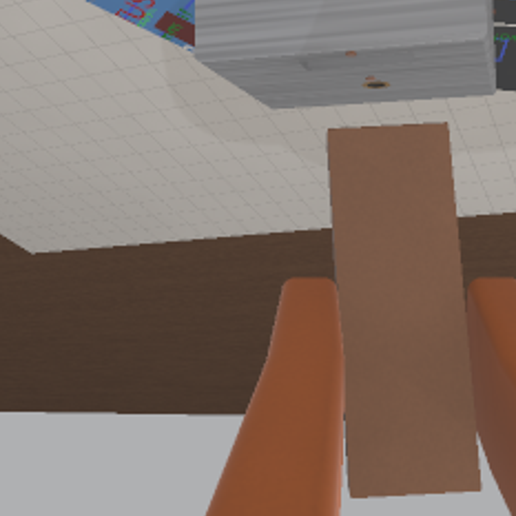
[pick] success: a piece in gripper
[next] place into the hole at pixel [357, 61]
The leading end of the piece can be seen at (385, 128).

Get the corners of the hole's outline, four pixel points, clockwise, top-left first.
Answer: (297, 61), (412, 52), (417, 62), (307, 70)
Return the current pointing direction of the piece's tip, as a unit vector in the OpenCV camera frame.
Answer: [-0.05, -0.98, 0.18]
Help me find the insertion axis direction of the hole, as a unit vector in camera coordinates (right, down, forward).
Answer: [0.00, -0.99, 0.17]
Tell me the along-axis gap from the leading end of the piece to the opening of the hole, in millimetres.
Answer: 14
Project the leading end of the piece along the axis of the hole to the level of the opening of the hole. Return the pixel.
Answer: (384, 52)
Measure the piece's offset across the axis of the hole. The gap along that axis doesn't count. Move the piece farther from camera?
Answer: Yes
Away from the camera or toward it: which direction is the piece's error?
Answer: Toward the camera.
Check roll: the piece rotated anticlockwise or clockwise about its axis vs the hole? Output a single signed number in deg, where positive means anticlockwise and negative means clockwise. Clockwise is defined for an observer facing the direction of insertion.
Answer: -16.2
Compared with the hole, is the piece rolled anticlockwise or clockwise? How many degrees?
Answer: 16.2° clockwise
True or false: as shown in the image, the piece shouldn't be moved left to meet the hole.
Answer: False
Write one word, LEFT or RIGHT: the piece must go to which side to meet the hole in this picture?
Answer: LEFT
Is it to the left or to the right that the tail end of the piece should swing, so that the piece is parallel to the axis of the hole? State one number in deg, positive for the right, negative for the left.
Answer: -3.0
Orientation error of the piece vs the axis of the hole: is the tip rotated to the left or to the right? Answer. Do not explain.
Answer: left
